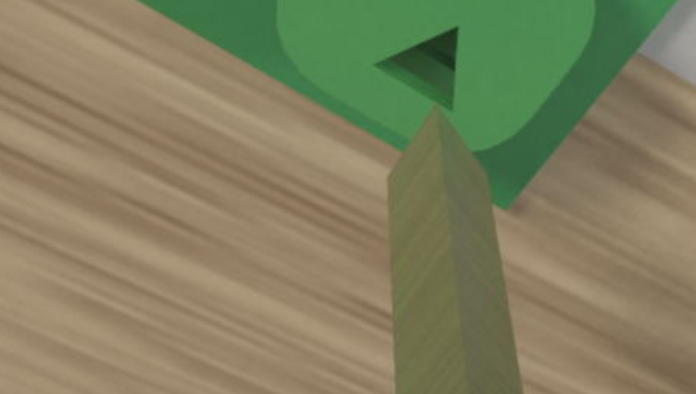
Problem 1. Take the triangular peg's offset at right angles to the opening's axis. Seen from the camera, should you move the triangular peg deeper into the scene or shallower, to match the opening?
Shallower

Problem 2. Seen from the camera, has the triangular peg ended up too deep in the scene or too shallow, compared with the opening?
Too deep

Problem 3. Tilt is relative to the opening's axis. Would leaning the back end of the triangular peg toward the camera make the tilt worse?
No

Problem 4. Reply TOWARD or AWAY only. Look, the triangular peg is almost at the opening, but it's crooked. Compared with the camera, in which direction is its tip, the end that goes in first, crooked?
TOWARD

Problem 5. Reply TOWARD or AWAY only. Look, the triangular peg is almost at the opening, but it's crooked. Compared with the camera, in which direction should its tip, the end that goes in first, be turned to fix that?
AWAY

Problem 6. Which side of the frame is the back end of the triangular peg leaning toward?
Right

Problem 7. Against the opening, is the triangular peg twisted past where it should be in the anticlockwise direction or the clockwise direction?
anticlockwise

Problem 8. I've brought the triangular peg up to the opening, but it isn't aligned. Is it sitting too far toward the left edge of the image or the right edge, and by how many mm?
The right edge, 2.4 mm

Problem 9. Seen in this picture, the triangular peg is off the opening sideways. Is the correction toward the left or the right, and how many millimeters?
Toward the left, 2.4 mm
